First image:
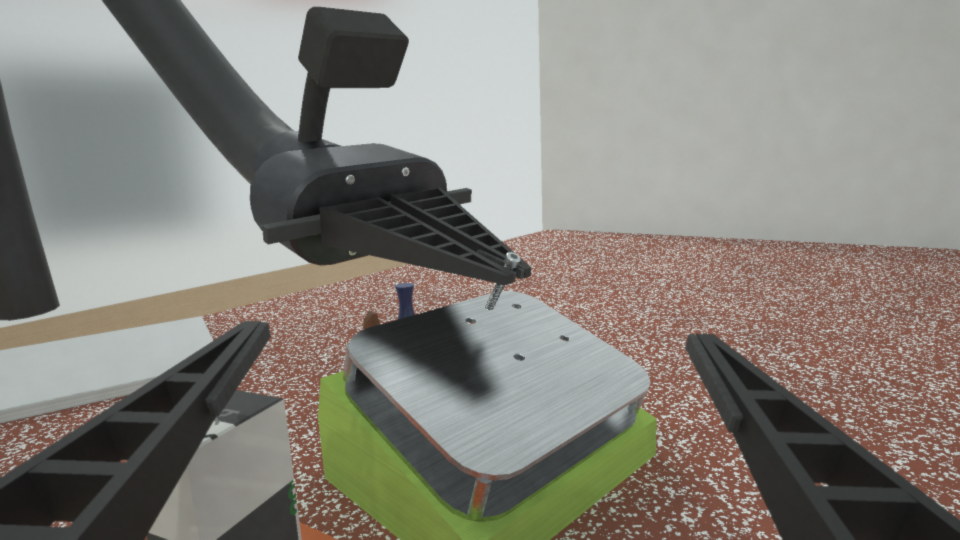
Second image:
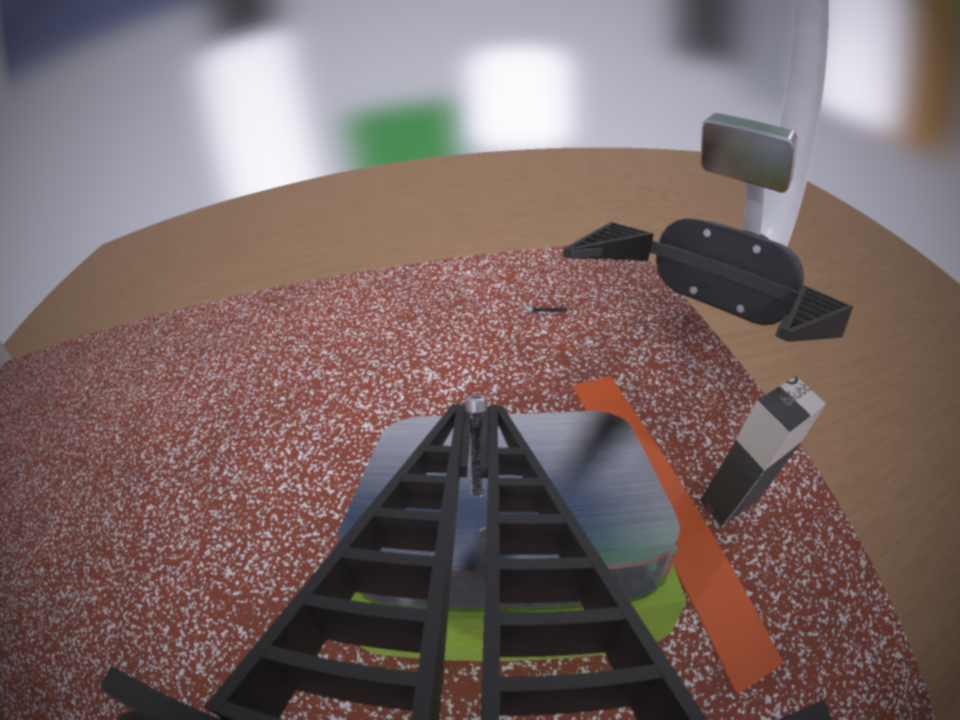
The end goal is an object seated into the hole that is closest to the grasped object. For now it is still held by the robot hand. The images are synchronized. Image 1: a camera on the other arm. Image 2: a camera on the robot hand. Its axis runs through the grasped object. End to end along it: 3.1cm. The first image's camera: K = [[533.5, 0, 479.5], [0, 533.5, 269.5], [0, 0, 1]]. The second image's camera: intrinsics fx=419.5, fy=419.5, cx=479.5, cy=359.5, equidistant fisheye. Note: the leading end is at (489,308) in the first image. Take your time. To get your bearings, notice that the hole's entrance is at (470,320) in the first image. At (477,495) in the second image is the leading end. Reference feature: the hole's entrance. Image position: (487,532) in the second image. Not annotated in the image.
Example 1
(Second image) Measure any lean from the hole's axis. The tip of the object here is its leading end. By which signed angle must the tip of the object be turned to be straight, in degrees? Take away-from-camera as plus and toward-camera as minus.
+14°
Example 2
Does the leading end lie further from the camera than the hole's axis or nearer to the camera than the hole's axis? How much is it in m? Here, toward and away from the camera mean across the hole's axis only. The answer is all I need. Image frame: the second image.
further, 0.007 m
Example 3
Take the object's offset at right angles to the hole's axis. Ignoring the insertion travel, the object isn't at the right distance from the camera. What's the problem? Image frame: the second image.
It's too far from the camera.
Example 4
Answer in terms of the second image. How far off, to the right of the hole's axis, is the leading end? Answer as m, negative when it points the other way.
-0.002
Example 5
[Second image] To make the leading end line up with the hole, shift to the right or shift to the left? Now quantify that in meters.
right, 0.002 m
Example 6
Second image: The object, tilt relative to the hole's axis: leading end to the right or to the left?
left
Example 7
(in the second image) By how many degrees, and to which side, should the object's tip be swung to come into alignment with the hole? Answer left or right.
3 degrees, right
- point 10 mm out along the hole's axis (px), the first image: (474,302)
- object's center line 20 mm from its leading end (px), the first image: (504,275)
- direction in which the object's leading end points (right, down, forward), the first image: [-0.33, 0.74, 0.59]
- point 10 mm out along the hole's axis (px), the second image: (485,509)
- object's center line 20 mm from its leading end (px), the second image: (476,433)
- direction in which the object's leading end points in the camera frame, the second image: [0.01, 0.99, 0.12]
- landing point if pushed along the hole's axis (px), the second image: (478,518)
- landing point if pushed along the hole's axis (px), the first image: (484,326)
